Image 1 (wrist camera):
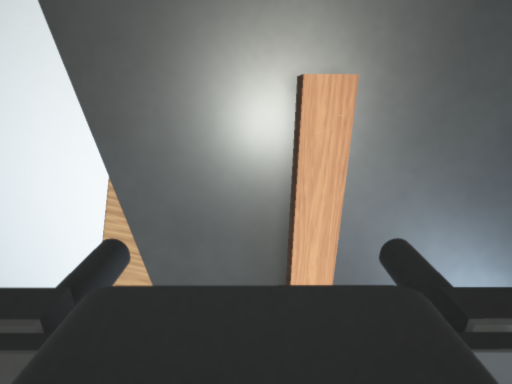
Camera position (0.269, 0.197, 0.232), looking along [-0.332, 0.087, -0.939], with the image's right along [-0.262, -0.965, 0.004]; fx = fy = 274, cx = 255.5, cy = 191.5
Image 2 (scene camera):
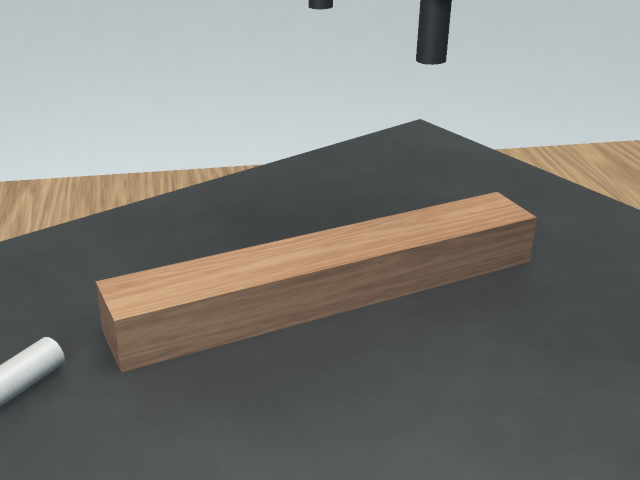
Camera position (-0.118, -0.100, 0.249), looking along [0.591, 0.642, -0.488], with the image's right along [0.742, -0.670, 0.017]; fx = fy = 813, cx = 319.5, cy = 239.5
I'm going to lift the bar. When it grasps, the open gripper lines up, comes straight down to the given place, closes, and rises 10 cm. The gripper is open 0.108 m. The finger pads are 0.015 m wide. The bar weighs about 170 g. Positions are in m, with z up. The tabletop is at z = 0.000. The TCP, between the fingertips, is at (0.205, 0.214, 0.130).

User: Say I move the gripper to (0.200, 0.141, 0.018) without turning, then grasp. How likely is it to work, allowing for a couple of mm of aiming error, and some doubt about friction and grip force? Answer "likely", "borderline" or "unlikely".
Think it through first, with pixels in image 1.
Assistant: Open fingertips: (277, 160) and (412, 160)
Their height above the table: 0.018 m
Way in: clear.
The fingers overlap it by 0.013 m from their tips.
Width at the pads: 0.037 m
Once gripped, the pads press on it about 5° from head-on.
Weight: about 170 g
Center of mass: (312, 227), 0.061 m horizontally from the middle of where it's gripped
The pads can hold that.
Answer: likely

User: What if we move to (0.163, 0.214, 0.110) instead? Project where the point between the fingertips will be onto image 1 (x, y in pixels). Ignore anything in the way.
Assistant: (275, 296)

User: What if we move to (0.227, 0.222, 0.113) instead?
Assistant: (226, 198)

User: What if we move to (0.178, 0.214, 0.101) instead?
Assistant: (267, 264)

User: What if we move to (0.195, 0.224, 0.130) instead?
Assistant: (239, 277)
